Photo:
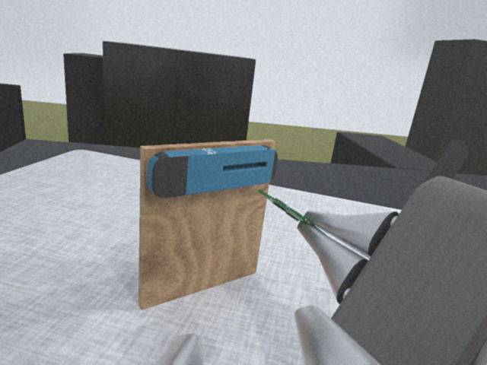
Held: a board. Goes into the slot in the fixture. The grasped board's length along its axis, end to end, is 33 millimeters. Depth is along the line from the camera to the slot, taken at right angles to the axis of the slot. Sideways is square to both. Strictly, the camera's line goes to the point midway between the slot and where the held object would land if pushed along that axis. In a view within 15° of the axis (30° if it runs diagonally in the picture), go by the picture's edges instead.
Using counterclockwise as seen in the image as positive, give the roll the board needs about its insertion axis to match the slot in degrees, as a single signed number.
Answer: 35

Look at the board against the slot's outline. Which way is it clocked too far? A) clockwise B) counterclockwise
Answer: A

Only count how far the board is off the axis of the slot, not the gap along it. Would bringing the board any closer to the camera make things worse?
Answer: No

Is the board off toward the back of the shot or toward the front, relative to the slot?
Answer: Toward the back

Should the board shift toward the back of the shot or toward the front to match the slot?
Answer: Toward the front

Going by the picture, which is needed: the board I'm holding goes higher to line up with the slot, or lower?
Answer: higher

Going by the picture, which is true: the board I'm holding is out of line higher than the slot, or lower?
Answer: lower
